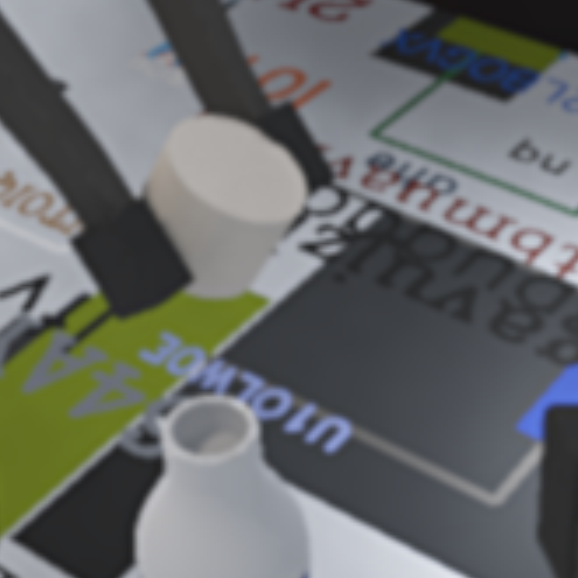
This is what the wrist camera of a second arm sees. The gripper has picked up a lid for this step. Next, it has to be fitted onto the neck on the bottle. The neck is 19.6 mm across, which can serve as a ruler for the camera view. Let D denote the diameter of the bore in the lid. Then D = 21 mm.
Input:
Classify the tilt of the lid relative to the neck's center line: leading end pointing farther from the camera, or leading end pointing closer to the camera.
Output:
Farther
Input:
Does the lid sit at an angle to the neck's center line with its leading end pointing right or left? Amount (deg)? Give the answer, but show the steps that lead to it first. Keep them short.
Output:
Leading end at [192, 245]
10 mm back along its center line: [215, 206]
If it were straight, that would be at [188, 200]
The difference has a component of 26.0 px right
At about 5.72 px/mm, that's 26.0 / 5.72 = 4.5 mm
Its rear end leans asin(4.5 / 10) = 27° that way, so its leading end points left
Answer: Left, 27 deg
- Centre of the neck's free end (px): [210, 427]
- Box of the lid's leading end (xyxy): [125, 193, 257, 299]
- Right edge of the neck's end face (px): [258, 422]
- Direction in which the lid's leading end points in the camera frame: [-0.43, 0.55, 0.72]
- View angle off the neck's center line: 46 deg
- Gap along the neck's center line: 46.5 mm
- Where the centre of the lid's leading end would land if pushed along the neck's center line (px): [212, 429]
